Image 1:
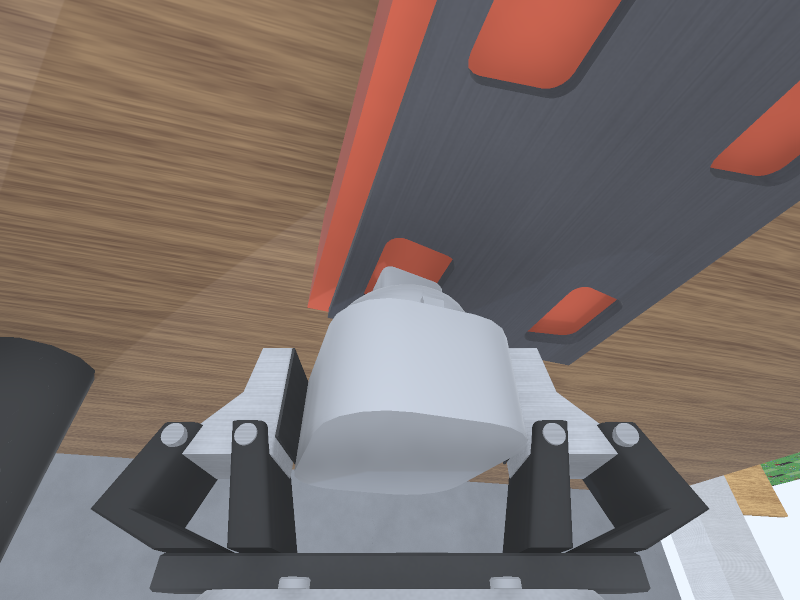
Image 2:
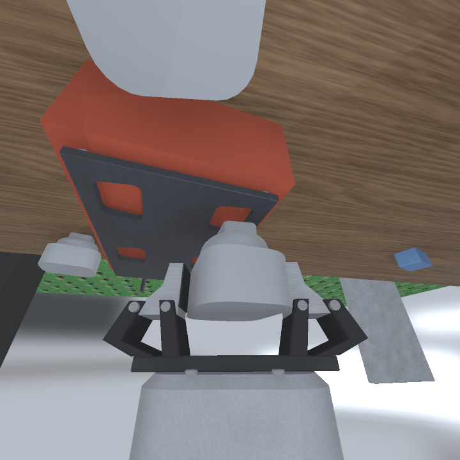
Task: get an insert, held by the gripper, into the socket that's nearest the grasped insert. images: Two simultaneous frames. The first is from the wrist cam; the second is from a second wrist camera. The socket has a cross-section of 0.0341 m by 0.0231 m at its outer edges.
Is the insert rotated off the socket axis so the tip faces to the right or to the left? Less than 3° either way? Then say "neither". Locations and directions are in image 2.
neither
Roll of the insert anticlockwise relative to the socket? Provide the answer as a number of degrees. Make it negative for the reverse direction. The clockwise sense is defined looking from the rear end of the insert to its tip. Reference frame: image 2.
0
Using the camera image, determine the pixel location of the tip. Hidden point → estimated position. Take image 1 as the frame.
[399, 302]
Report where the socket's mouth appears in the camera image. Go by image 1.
[407, 281]
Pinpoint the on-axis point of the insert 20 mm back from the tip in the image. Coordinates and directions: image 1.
[399, 359]
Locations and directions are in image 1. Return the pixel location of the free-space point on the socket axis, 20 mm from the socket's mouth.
[408, 333]
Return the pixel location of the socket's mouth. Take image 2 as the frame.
[228, 221]
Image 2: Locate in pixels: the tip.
[233, 232]
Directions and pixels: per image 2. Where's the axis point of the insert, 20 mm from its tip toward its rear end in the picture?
[233, 262]
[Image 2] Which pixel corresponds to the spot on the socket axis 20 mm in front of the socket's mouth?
[228, 249]
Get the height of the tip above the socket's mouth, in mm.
8.4
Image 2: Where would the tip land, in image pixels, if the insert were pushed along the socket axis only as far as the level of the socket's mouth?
[233, 221]
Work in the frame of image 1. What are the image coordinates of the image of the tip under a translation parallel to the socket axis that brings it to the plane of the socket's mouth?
[399, 281]
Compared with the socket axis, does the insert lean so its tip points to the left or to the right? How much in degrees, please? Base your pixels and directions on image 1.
0°
